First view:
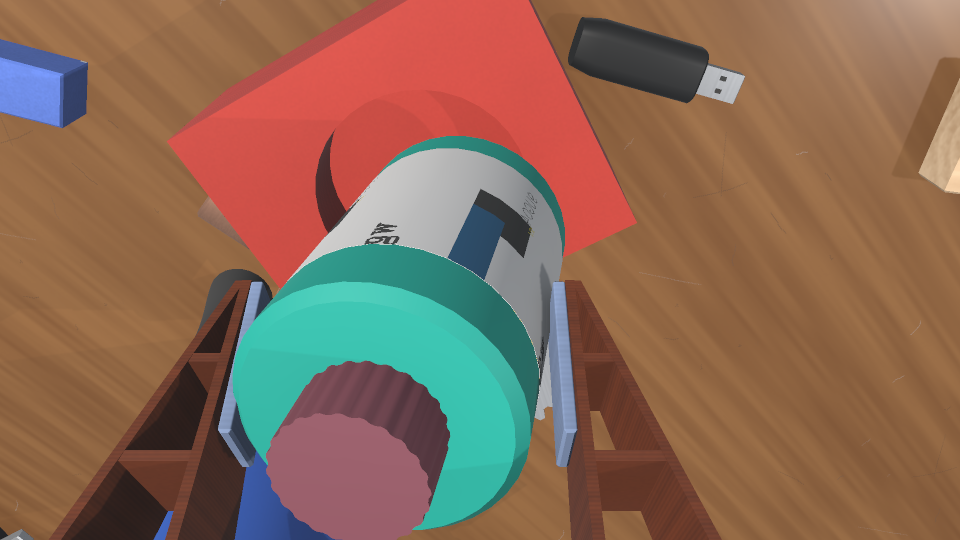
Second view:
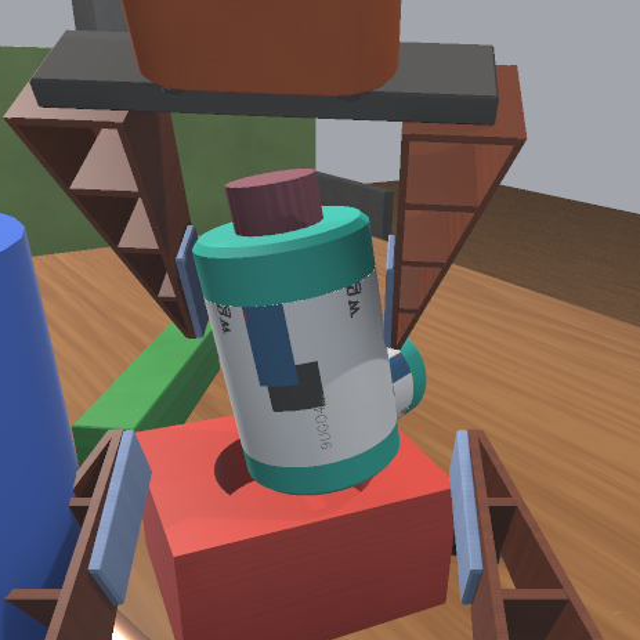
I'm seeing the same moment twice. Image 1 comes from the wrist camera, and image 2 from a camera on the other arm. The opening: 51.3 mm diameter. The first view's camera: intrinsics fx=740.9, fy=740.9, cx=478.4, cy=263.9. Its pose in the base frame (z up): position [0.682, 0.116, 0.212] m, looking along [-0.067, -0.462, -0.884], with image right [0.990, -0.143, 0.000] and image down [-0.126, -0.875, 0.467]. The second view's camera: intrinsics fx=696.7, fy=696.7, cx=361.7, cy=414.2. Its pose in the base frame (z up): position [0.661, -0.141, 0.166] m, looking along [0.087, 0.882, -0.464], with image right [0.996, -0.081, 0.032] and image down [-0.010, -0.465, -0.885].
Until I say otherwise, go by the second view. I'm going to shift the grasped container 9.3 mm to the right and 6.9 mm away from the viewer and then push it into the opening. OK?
No. That move goes the wrong way. Tilt the grasped container's back end 10° to the right, pivoting on its leading end. Move the grasped container 9.3 mm to the left and 6.9 mm away from the viewer. Then push it straight in.
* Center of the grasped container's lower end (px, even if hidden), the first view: [464, 230]
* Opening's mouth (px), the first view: [423, 196]
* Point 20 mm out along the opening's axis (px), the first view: [416, 232]
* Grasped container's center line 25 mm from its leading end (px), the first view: [441, 281]
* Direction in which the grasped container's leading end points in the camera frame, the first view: [0.18, -0.45, 0.87]
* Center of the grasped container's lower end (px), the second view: [325, 456]
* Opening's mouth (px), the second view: [295, 464]
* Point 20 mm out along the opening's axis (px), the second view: [294, 409]
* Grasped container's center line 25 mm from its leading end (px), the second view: [310, 382]
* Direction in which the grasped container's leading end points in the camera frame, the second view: [0.15, 0.88, 0.44]
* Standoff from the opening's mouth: 7.2 mm
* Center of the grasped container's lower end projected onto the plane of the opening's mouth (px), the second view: [324, 475]
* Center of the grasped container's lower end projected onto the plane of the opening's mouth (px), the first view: [465, 217]
